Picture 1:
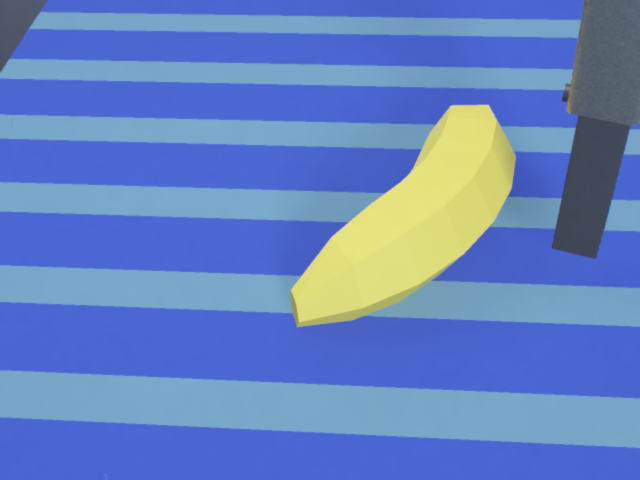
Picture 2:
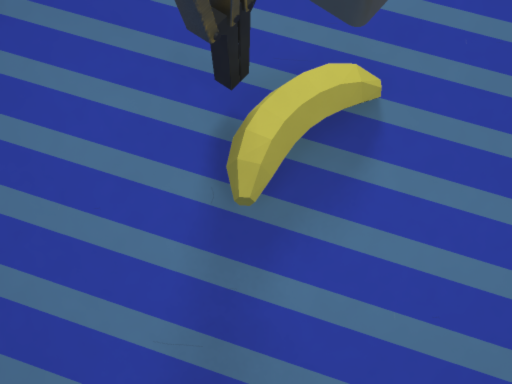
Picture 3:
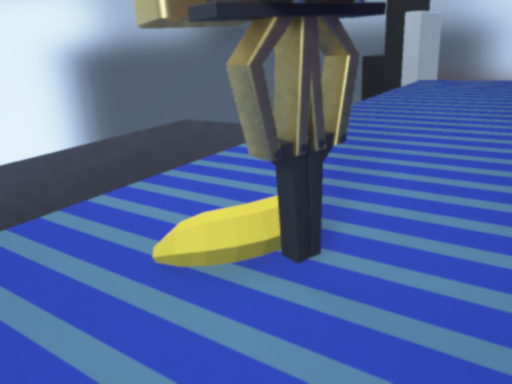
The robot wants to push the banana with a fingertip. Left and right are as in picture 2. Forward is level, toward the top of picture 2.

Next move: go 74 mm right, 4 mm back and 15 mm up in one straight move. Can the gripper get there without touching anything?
No.
